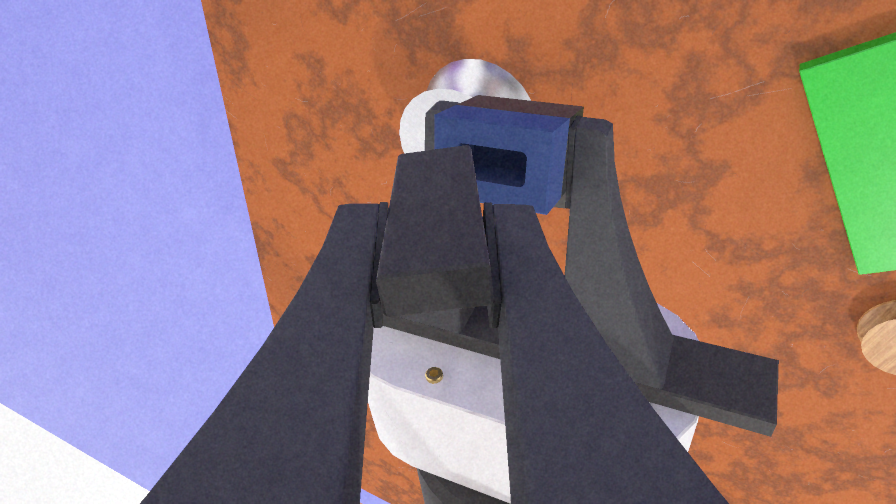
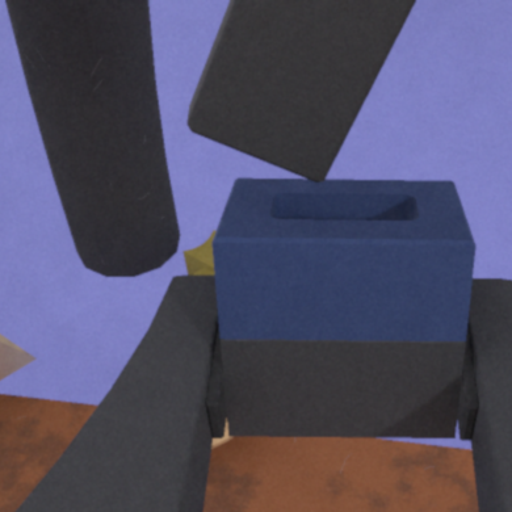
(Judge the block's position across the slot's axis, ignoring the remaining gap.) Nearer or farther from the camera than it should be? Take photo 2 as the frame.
farther

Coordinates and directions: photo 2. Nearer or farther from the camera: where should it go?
nearer

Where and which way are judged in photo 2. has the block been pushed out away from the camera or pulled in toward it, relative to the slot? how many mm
pushed out away from the camera, 1.0 mm

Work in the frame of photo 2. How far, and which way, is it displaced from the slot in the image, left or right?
9.0 mm left

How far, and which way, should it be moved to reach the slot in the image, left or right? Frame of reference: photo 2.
9.0 mm right

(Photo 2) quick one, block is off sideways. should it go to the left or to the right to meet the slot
to the right

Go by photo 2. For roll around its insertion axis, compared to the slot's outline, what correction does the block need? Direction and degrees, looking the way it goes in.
Clockwise 8°

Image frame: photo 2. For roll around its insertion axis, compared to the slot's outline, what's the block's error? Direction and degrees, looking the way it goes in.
Counterclockwise 8°

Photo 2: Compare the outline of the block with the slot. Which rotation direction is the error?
Counterclockwise

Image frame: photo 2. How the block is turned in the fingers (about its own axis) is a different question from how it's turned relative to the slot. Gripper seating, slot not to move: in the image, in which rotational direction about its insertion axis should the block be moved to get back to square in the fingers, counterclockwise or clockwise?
Clockwise

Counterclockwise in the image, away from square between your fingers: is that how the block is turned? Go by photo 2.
Yes

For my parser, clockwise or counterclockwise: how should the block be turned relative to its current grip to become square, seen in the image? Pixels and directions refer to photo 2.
clockwise

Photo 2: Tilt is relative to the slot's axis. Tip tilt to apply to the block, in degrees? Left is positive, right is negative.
-26°

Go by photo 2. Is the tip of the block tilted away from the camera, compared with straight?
Yes

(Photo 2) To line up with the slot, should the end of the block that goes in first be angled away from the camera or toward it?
toward
